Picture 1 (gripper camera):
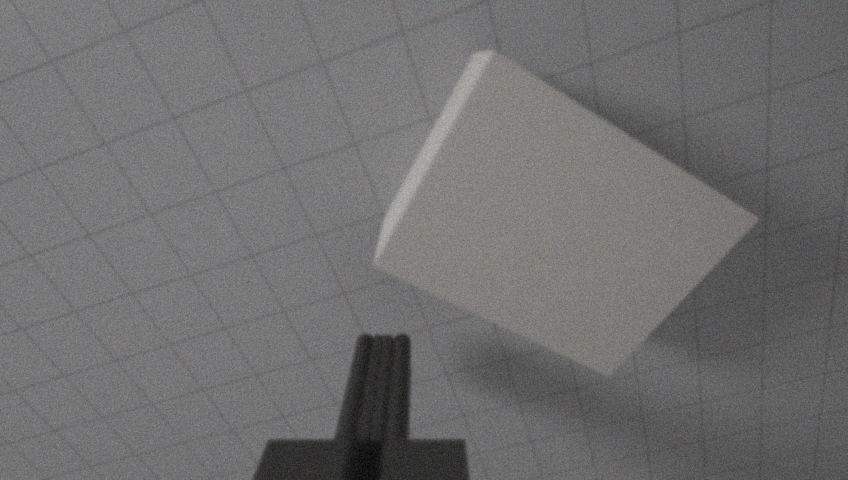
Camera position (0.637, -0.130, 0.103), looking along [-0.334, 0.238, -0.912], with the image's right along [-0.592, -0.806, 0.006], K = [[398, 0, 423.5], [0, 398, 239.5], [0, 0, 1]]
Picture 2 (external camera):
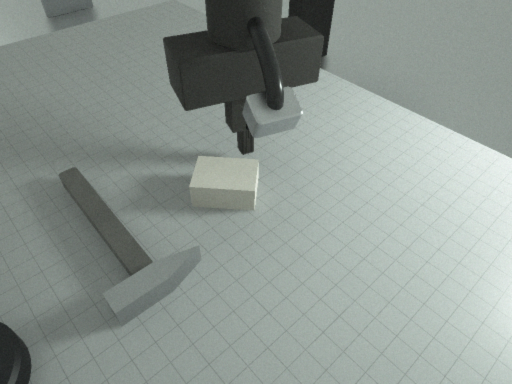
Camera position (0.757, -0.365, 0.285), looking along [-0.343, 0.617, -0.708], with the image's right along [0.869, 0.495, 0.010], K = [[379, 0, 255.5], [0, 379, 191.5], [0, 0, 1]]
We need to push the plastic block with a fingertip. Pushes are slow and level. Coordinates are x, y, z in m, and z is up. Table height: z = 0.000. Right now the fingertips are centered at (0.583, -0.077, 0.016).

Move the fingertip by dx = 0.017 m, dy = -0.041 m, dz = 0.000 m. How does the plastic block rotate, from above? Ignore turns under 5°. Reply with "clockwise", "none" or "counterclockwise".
clockwise

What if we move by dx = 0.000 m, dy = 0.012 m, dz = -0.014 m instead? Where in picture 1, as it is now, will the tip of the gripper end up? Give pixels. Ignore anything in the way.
(357, 346)

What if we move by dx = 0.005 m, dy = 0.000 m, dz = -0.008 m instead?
(376, 328)

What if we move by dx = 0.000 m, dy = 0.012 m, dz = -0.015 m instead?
(358, 344)
